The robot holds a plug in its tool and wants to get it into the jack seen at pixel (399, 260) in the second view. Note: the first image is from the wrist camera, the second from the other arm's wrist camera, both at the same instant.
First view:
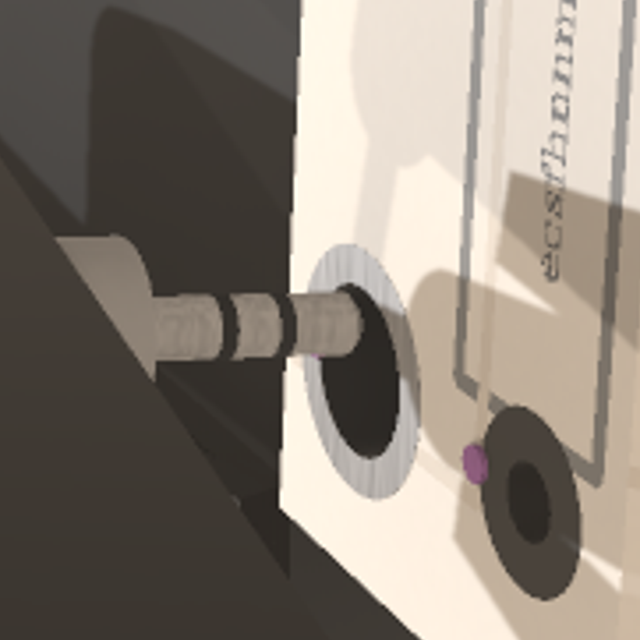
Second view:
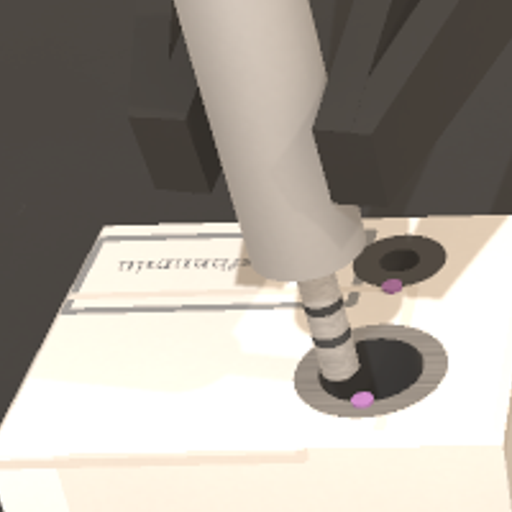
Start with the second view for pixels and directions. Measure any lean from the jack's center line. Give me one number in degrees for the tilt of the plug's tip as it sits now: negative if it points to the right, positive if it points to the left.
-3°

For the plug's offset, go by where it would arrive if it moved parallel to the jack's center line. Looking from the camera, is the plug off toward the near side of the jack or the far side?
Near side

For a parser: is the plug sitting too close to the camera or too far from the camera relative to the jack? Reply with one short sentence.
It is too close to the camera.

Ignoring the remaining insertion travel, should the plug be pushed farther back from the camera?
Yes.

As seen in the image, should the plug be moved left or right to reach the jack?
Right
